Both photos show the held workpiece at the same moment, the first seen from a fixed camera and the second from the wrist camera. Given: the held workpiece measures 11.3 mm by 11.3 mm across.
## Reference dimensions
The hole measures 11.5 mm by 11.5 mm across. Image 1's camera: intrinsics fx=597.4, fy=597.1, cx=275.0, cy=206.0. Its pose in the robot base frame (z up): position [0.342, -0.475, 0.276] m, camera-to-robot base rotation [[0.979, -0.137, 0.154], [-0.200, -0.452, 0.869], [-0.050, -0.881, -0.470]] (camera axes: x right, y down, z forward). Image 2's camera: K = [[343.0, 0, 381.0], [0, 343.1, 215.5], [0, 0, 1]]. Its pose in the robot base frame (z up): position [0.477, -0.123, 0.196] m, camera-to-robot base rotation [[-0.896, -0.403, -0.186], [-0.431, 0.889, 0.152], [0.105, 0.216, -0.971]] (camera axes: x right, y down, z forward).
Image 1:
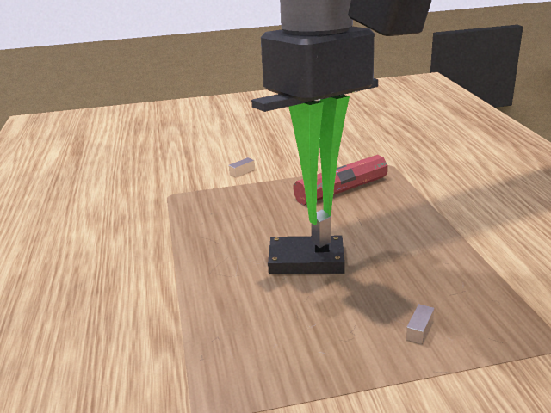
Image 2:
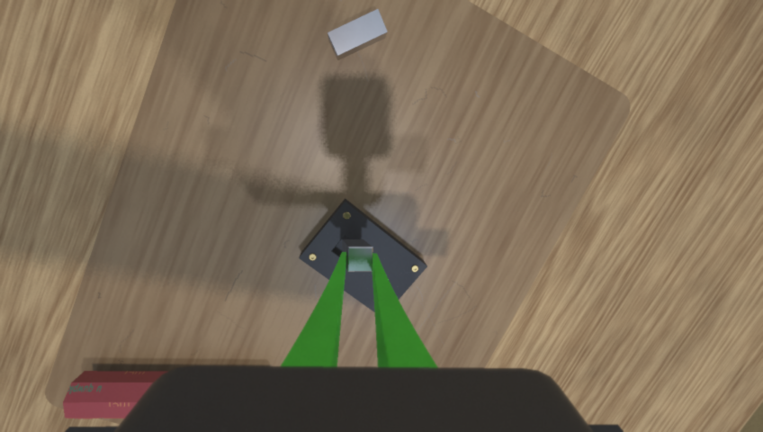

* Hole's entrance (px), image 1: (322, 248)
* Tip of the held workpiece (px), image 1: (320, 241)
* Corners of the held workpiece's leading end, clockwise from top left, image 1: (311, 240), (322, 235), (330, 242), (319, 248)
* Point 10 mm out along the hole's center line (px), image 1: (321, 238)
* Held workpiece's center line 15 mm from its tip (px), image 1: (320, 227)
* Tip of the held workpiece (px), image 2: (352, 249)
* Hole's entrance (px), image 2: (346, 249)
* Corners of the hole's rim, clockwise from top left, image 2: (344, 235), (360, 247), (347, 263), (331, 251)
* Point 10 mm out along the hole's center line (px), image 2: (346, 255)
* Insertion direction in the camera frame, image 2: [-0.10, -0.22, 0.97]
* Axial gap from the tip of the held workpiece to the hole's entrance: 9.1 mm
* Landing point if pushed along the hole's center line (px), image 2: (352, 244)
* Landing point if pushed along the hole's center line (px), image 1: (321, 251)
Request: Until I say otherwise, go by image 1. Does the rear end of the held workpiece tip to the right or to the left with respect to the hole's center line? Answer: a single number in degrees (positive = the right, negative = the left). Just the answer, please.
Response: 1
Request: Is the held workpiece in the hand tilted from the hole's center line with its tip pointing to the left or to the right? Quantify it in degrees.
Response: 1° left
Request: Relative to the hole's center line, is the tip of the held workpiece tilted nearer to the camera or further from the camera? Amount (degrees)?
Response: 11° further
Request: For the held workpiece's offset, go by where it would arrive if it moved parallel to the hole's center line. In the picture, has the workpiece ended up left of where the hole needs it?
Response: Yes
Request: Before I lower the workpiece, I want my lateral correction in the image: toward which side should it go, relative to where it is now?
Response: The right.
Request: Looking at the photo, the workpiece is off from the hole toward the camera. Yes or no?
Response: Yes
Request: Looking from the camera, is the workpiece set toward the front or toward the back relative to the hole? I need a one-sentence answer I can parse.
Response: It is set toward the front.
